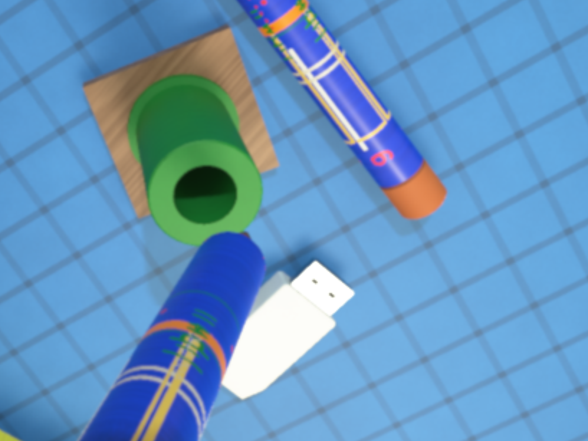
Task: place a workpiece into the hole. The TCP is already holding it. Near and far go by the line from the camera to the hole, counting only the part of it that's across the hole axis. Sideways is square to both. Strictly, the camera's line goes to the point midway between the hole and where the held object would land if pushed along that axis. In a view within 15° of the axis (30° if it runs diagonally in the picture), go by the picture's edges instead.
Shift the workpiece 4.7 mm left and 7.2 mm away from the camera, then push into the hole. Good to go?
No. That move goes the wrong way. Tilt the workpiece's tail end 15 deg right and 12 deg away from the camera, pivoting on its leading end. Move the workpiece 4.7 mm left and 7.2 mm toward the camera. Then slide it straight in.
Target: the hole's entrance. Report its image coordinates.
(205, 195)
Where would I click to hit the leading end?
(245, 234)
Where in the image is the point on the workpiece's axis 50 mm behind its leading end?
(189, 344)
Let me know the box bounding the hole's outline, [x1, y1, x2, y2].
[172, 165, 237, 224]
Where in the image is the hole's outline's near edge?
(194, 167)
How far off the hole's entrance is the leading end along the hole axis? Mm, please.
7.9 mm
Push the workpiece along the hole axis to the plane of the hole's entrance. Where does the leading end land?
(239, 218)
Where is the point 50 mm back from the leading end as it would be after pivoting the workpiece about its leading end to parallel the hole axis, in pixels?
(305, 382)
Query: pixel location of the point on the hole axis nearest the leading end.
(210, 210)
